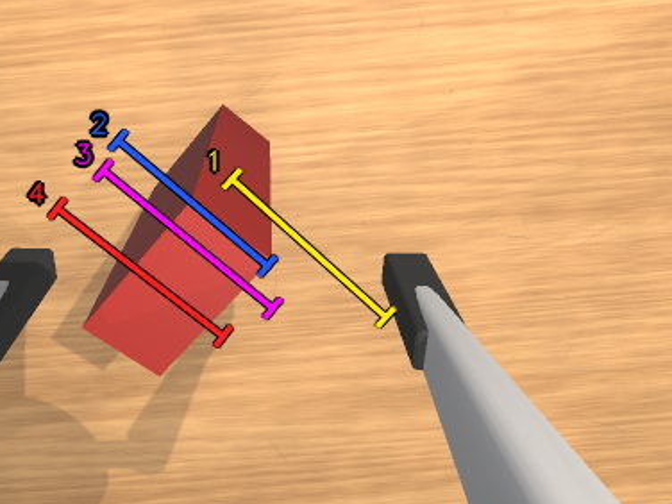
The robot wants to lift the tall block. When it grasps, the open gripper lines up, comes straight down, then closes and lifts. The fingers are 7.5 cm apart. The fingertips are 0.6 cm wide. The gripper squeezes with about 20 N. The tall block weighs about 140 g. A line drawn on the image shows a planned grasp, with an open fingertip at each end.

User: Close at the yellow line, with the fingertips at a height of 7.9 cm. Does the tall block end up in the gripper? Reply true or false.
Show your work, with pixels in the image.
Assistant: Open fingertips: (231, 179) and (385, 317)
Way in: a finger hits the tall block at (190, 204).
Answer: false
